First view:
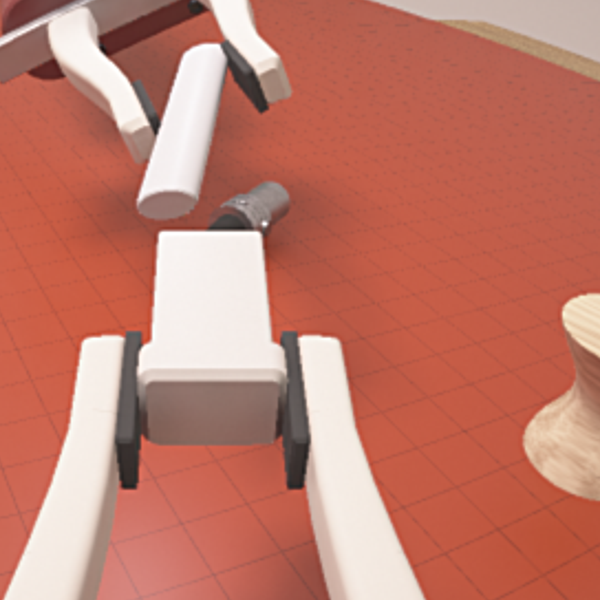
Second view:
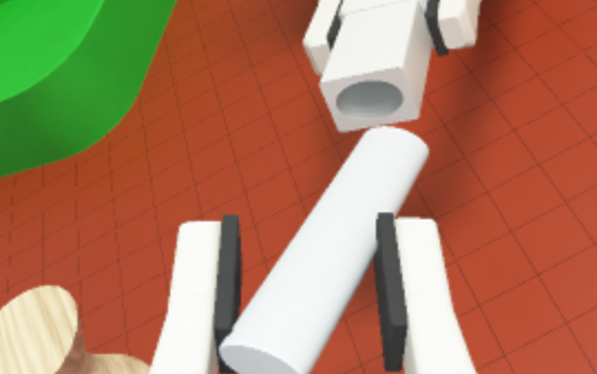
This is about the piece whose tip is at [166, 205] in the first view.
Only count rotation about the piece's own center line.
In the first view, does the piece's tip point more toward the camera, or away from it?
Toward
